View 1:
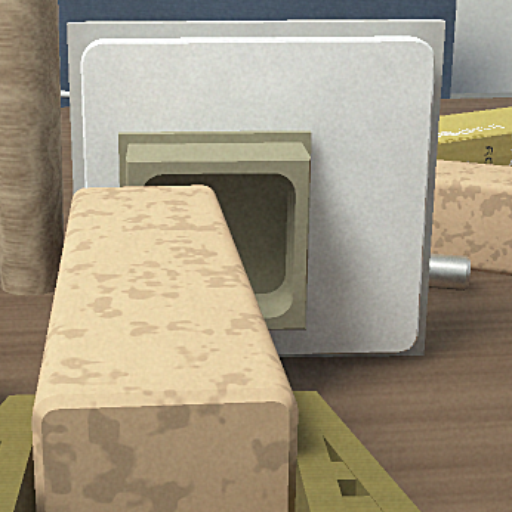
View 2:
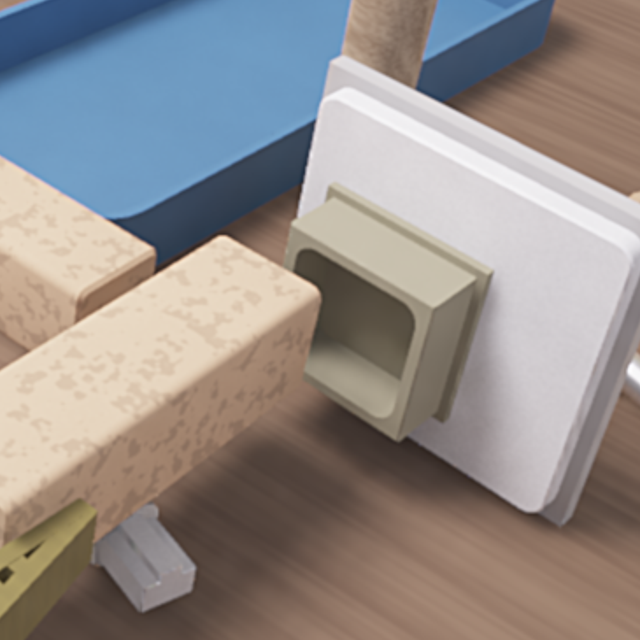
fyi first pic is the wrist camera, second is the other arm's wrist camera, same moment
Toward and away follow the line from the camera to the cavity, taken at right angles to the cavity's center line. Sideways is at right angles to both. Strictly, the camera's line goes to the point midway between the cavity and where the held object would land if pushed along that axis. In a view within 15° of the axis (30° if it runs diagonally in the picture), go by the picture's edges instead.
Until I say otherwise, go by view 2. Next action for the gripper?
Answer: Tilt the grasped block's back end 3° away from the viewer, pivoting on its tip. Move the grasped block 13 mm toward the bottom of the picture and 6 mm toward the viewer. Then slide it straight in.
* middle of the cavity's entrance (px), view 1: [218, 247]
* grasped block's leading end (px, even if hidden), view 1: [145, 253]
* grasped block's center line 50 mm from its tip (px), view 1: [154, 364]
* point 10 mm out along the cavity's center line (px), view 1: [220, 264]
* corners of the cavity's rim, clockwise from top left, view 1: [140, 174], [296, 172], [292, 317], [143, 319]
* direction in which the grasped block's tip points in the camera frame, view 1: [-0.07, -0.25, 0.97]
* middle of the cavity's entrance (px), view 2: [344, 333]
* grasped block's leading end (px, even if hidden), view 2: [261, 311]
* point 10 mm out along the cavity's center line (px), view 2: [313, 354]
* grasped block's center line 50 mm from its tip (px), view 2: [96, 423]
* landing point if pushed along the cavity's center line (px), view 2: [292, 291]
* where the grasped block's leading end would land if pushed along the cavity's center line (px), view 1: [146, 236]
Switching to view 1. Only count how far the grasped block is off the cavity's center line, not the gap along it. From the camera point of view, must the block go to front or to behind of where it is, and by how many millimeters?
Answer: To behind, 3 mm
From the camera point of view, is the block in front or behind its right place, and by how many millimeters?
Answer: In front, 3 mm
